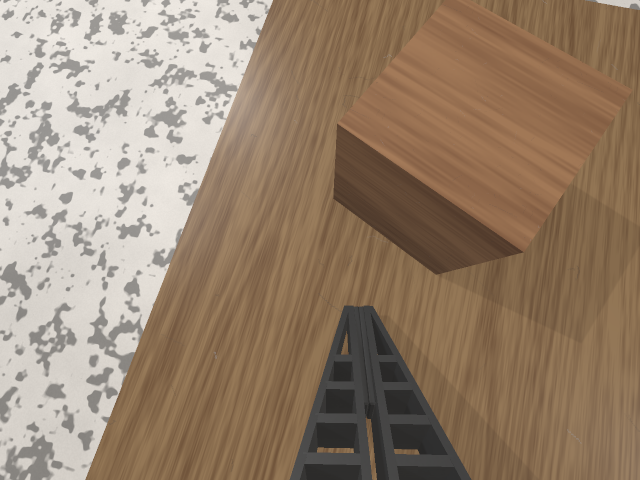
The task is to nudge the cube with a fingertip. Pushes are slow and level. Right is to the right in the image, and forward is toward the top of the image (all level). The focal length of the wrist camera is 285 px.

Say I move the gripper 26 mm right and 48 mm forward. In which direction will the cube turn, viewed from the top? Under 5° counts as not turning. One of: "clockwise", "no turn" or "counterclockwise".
no turn

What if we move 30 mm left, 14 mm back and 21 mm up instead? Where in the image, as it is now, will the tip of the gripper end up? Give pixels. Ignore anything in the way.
(286, 353)
